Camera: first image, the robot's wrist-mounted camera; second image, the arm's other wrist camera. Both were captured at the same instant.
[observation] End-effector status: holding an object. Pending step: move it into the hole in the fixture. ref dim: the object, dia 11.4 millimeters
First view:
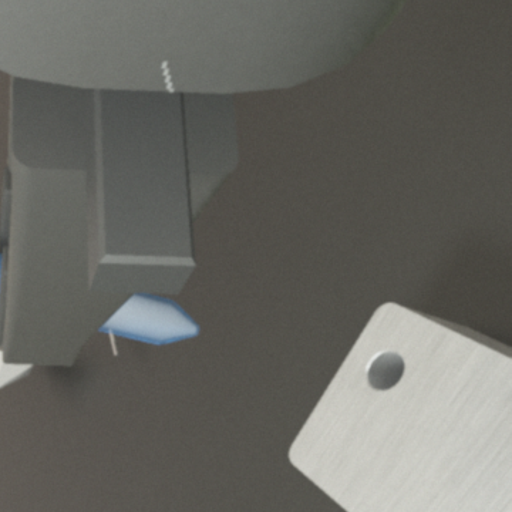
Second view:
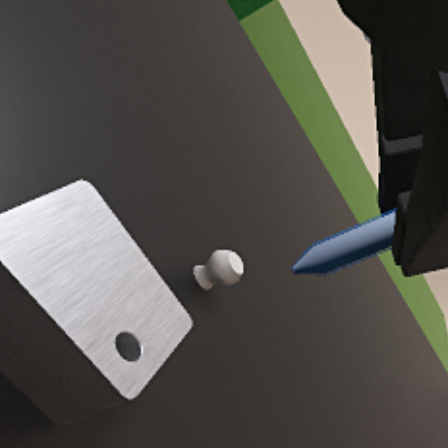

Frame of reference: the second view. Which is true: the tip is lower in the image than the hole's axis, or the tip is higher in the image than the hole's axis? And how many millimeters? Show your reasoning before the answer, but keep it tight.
Tip at (293, 270), hole at (129, 346)
Gap along the axis ≈ 74.6 mm
Pushed straight in, it lands at (127, 339)
Its miss has a component of 7.4 px toward the top of the picture
Scale that way ≈ 2.65 px/mm
Offset = 7.4 / 2.65 = 2.8 mm
So: higher, 2.8 mm

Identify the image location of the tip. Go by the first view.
(195, 330)

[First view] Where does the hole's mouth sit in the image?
(384, 370)

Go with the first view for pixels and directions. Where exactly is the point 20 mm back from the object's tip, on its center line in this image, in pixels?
(132, 314)

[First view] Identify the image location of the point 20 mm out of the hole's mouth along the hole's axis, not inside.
(339, 358)

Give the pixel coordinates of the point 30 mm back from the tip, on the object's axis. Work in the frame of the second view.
(372, 237)

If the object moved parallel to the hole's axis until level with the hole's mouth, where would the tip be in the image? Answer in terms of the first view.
(387, 379)
